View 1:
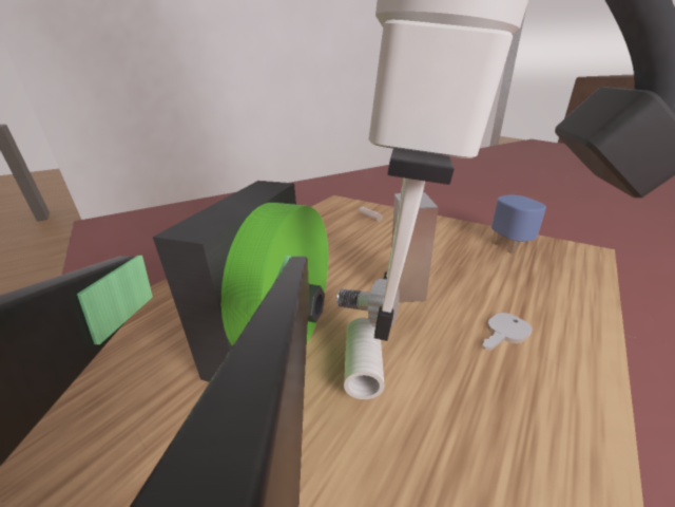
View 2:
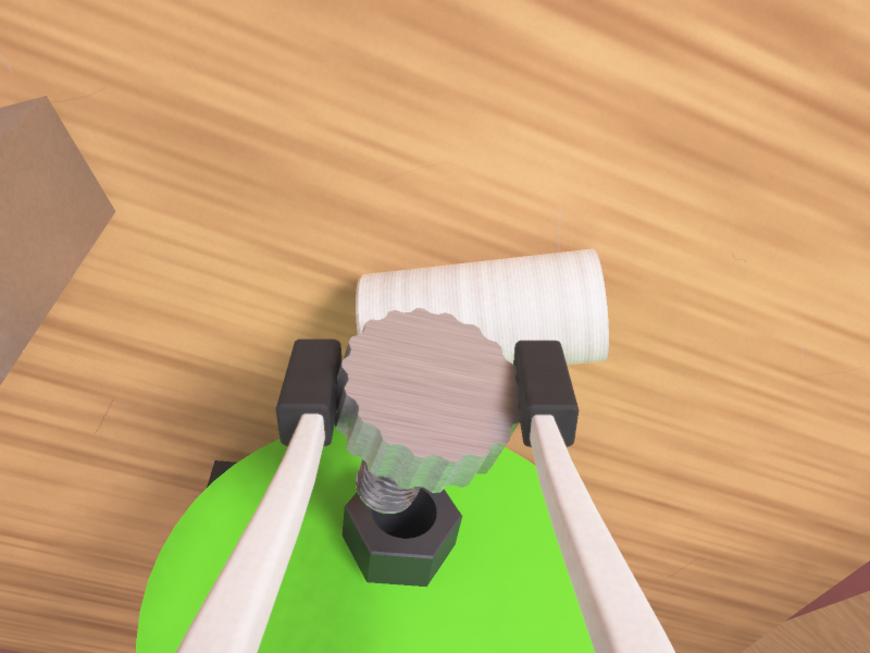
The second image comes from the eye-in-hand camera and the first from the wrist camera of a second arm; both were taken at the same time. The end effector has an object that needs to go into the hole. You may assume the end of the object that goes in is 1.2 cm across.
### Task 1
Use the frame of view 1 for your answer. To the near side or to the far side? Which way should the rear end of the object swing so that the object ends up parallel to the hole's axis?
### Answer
Far side
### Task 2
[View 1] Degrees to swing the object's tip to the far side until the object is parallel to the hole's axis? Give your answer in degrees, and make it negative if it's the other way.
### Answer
-12
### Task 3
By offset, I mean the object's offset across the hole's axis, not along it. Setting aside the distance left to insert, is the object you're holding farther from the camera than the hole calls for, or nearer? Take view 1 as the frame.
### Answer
Farther
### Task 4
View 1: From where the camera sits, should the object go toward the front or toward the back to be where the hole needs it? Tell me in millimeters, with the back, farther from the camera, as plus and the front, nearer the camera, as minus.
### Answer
-0.6 mm
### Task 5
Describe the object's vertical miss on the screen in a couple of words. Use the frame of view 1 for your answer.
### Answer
Too far up
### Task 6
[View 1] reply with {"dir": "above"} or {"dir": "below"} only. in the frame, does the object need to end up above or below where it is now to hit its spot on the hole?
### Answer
{"dir": "below"}
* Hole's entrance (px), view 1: (318, 304)
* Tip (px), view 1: (340, 297)
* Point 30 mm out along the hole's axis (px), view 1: (364, 312)
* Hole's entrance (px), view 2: (404, 510)
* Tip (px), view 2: (386, 486)
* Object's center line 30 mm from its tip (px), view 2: (429, 392)
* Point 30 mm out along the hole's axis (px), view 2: (421, 407)
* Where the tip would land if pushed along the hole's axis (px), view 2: (380, 528)
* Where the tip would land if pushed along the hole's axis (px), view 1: (320, 294)
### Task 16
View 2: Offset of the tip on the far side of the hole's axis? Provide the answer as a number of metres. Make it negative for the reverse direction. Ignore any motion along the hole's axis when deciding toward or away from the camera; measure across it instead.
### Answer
-0.0052
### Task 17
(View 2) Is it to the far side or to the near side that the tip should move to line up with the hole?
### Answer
Far side
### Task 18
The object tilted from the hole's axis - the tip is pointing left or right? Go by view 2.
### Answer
Left
